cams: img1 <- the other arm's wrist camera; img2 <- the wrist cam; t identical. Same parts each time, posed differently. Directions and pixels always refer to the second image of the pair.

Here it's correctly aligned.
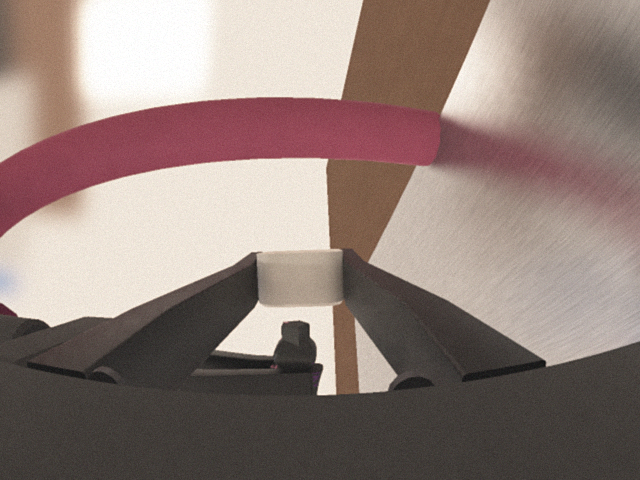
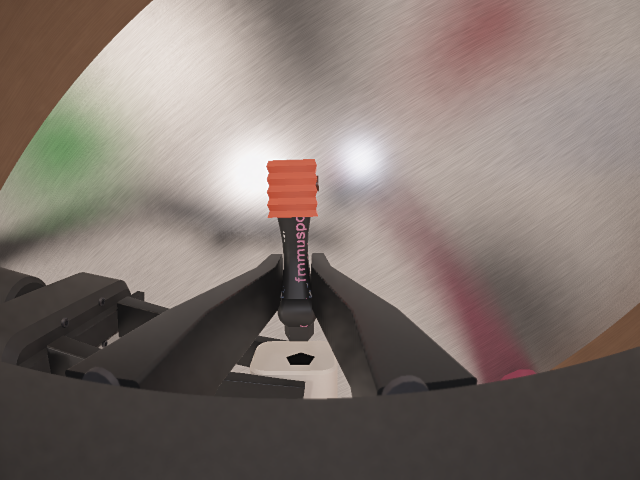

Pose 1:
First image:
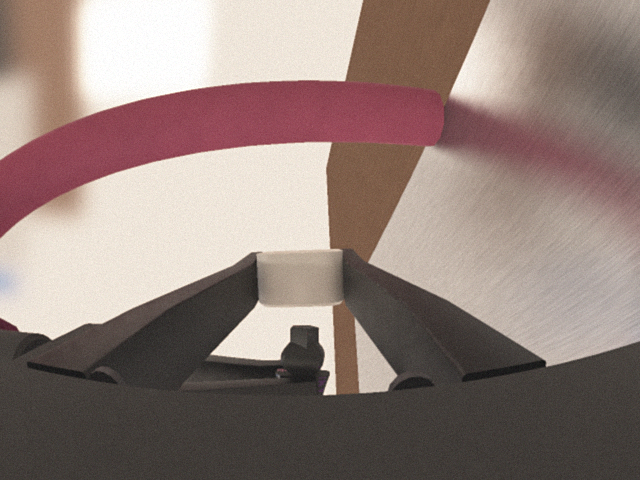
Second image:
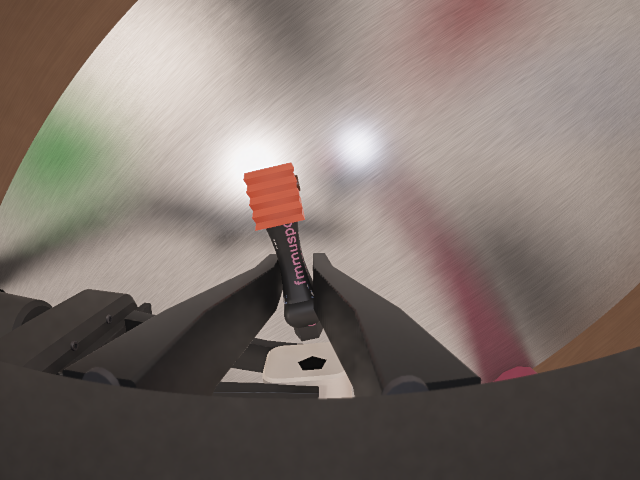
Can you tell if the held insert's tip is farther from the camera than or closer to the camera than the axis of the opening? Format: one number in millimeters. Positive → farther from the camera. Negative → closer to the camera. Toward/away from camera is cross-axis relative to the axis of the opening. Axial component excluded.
4.0
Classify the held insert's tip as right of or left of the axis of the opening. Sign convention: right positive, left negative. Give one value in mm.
0.5
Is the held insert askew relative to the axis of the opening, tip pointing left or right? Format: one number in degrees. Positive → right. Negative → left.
7
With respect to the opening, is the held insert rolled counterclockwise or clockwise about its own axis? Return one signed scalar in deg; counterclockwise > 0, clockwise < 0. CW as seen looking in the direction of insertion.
3
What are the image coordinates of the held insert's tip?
(309, 334)

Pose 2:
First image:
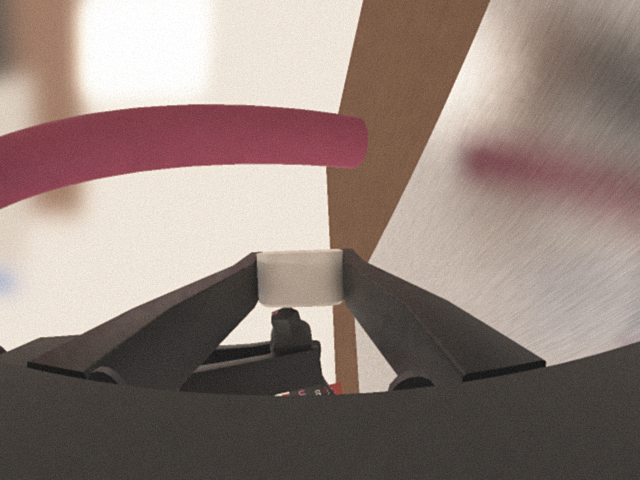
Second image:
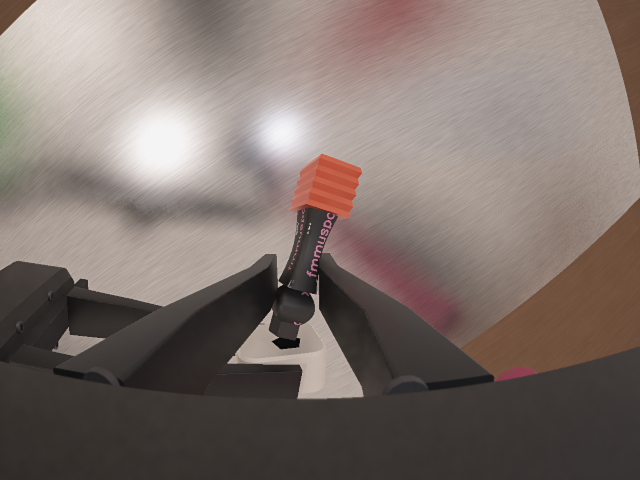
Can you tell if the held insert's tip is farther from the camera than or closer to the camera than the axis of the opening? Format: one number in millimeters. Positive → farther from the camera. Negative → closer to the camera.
-4.7
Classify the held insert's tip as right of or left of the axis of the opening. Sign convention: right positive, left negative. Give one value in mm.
-1.4
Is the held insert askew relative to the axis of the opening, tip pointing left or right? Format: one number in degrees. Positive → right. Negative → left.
-15
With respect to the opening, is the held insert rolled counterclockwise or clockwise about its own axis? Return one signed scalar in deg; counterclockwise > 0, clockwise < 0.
-3
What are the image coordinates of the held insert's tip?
(283, 335)
